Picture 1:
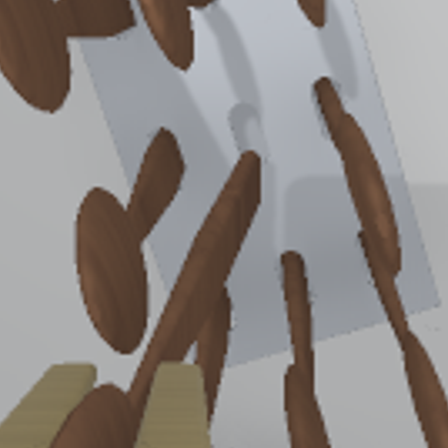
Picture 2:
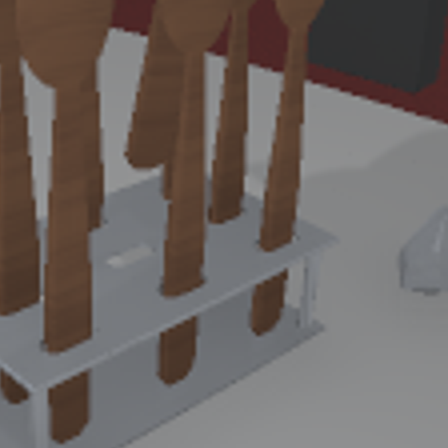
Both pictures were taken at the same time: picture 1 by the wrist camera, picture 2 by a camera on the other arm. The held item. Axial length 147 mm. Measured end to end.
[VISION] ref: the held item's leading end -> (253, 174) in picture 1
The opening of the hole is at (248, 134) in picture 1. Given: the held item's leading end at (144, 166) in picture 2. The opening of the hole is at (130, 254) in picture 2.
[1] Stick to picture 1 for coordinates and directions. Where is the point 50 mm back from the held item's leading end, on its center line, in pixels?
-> (211, 258)
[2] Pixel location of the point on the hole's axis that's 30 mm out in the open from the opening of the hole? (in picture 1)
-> (246, 157)
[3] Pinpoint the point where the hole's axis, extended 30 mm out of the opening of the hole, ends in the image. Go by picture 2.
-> (133, 165)
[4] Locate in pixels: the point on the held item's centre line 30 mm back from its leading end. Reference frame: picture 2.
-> (164, 75)
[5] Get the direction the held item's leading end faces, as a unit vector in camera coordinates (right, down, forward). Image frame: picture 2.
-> [-0.14, 0.78, 0.61]
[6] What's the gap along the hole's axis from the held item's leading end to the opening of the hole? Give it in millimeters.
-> 28 mm
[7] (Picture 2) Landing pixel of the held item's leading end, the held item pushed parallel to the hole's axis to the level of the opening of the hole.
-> (141, 249)
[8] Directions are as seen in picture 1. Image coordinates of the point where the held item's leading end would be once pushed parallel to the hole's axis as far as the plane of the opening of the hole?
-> (254, 150)
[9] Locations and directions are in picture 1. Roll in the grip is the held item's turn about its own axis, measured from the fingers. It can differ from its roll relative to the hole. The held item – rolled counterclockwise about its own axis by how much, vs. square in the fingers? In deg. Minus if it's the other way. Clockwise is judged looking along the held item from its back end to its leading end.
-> 0.4
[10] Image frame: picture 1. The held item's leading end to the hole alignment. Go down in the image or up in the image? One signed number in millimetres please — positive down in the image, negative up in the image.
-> -4
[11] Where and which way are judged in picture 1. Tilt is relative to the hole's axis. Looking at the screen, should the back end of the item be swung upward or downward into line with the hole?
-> upward
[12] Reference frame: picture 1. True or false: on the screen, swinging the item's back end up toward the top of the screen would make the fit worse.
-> False
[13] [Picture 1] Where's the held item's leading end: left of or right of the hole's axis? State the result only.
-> right
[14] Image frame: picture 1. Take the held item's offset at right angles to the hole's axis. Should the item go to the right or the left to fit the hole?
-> It should go to the left.
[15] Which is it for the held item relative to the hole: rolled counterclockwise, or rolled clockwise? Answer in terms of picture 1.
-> clockwise
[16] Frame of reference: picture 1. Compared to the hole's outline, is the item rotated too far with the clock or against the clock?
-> with
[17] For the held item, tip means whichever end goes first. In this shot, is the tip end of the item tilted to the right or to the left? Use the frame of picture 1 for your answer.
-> It's tilted to the right.
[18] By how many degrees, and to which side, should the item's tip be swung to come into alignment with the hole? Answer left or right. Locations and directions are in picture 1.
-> 8.3 degrees, left
